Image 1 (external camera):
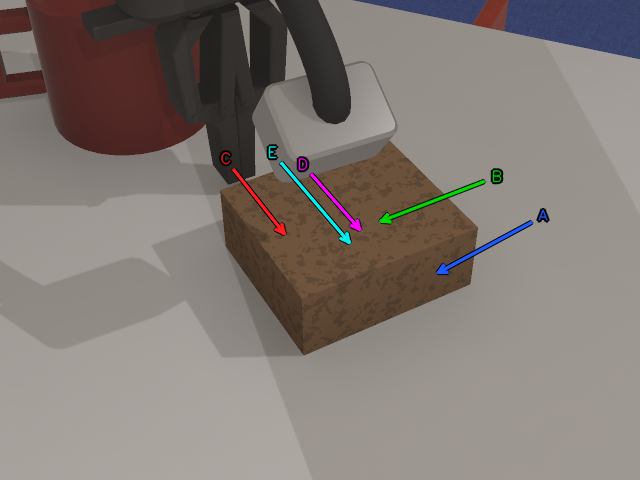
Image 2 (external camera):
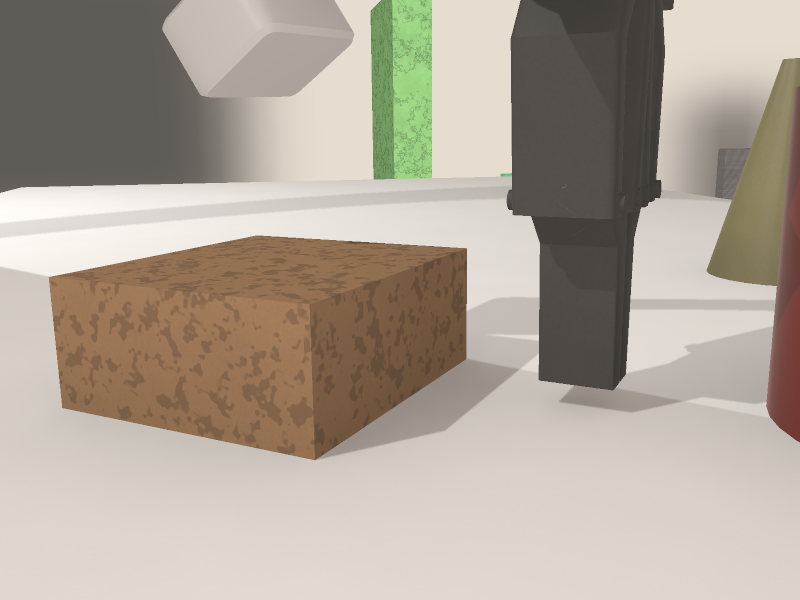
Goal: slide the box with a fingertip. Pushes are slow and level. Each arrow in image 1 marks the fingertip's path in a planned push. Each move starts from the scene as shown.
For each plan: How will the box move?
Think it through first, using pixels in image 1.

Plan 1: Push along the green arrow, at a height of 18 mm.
Center of mass: (345, 237)
Path: (483, 181) to (381, 221)
The line of the push goes through the center of mass.
That leaves almost no lever to turn it.
Answer: It slides along with almost no turn.

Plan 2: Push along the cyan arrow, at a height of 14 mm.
Center of mass: (345, 237)
Path: (281, 163) to (348, 242)
Looking along the push, its line passes 1 mm left of the center of mass.
That leaves almost no lever to turn it.
Answer: It slides along with almost no turn.
